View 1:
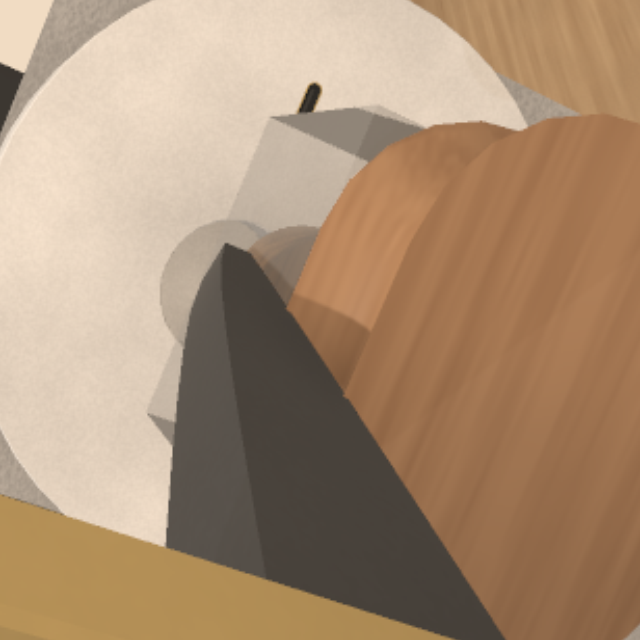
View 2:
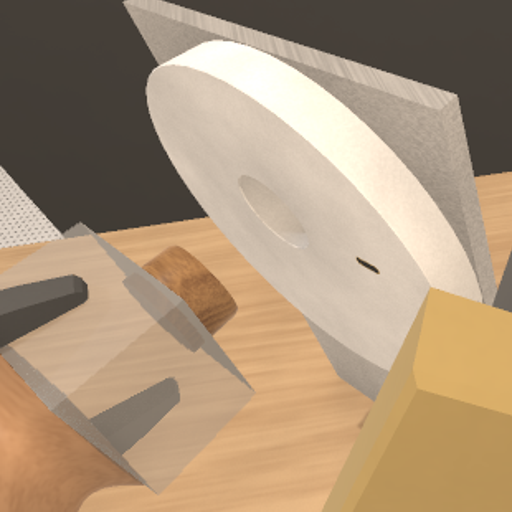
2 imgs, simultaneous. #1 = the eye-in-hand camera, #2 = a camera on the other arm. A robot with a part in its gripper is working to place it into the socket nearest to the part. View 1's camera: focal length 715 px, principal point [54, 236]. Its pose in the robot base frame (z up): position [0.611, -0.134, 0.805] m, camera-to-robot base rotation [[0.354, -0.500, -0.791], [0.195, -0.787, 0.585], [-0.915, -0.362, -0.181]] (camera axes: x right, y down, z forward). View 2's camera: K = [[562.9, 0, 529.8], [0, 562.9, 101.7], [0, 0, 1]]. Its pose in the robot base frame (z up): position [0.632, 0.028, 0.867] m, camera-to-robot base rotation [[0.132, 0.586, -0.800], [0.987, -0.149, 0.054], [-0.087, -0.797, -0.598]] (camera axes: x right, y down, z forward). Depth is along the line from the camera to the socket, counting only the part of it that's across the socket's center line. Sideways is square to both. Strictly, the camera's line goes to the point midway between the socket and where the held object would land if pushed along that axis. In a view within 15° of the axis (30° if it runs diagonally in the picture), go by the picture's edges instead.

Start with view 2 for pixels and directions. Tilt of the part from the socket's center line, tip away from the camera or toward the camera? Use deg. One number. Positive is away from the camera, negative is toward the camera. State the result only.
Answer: 0

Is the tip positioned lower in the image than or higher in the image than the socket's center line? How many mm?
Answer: lower, 2.2 mm

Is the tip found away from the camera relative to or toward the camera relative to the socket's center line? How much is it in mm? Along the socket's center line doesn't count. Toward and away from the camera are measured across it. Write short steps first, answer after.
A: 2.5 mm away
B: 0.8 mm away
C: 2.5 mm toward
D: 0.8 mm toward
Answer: View 2: tip at [205, 278], socket at [272, 213]
View 1: tip at [294, 300], socket at [229, 290]
Let g be the gap along the axis, d the offset away from view 2's camera, and s the offset downward in view 2
s ≈ 2.2 mm
In view 2 it looks 24.0 mm out along the axis: 0.96 g + 0.27 d = 24.0
In view 1 it looks -3.3 mm across the axis (down is positive): 0.7 d - 0.72 s = -3.3
Solving: g = 25.7 mm, d = -2.5 mm
Final answer: C

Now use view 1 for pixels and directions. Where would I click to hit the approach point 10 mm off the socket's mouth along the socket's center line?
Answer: [249, 300]

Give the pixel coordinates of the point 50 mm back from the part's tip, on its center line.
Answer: [520, 396]

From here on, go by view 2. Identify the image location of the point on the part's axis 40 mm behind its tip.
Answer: [52, 405]

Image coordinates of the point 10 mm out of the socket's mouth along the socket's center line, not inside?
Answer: [245, 235]

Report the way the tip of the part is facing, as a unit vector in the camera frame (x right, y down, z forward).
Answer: [0.53, -0.55, 0.65]

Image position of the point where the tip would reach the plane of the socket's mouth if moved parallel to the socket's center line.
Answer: [279, 216]

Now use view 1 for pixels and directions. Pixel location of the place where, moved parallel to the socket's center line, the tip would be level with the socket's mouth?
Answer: [235, 276]
